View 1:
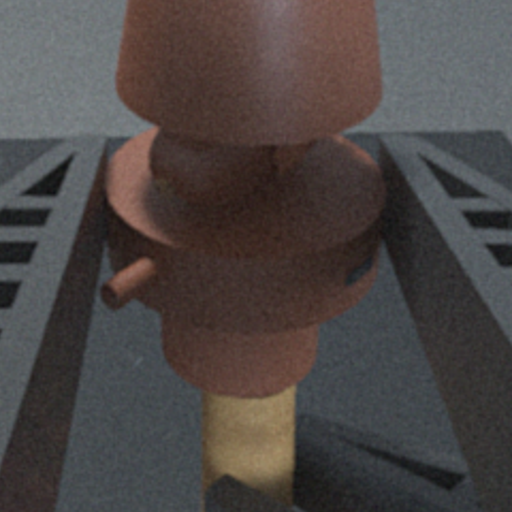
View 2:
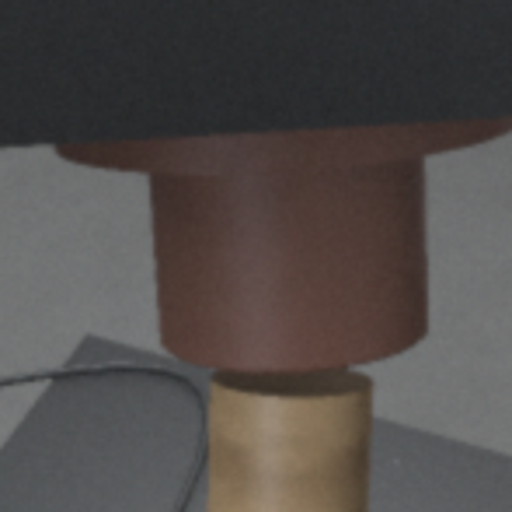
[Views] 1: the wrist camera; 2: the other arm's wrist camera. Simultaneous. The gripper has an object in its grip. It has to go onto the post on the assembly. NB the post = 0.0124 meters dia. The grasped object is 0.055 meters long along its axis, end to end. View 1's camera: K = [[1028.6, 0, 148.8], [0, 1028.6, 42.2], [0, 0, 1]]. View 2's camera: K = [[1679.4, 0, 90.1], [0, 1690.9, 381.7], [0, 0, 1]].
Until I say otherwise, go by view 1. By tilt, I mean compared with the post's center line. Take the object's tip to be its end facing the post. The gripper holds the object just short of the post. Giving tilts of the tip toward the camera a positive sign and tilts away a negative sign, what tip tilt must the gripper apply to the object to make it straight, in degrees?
+6.4°
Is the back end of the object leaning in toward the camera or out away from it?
toward
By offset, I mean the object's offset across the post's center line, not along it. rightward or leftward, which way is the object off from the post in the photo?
leftward
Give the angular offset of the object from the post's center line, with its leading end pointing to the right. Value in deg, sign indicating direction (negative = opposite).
-1.2
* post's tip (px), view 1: (248, 370)
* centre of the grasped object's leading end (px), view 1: (238, 344)
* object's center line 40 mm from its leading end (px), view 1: (247, 71)
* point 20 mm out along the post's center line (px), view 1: (250, 234)
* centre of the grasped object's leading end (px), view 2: (293, 334)
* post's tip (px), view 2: (291, 379)
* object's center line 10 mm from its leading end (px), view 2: (287, 205)
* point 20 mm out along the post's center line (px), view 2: (299, 112)
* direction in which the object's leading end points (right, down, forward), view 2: [0.08, 0.95, 0.29]
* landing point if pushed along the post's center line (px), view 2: (292, 374)
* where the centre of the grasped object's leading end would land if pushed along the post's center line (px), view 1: (238, 364)
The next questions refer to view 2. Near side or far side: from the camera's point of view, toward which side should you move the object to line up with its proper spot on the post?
Near side
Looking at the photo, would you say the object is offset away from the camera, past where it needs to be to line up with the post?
Yes
